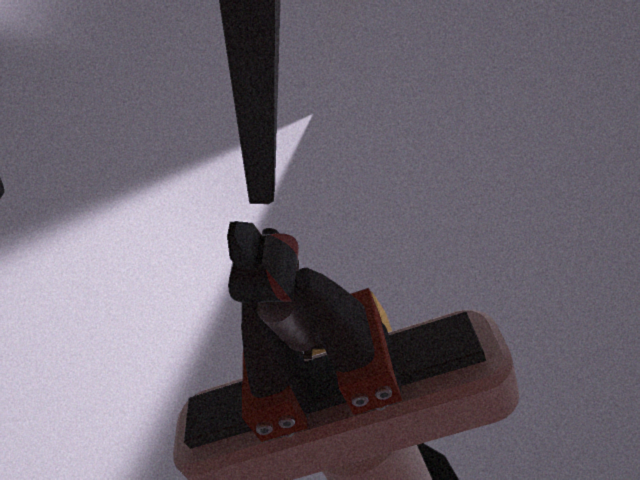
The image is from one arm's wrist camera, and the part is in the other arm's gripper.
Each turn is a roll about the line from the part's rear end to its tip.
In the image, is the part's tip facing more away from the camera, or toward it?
Toward
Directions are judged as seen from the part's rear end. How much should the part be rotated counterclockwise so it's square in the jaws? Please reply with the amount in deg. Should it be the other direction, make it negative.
-18
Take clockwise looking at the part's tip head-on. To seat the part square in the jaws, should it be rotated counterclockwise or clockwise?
Counterclockwise
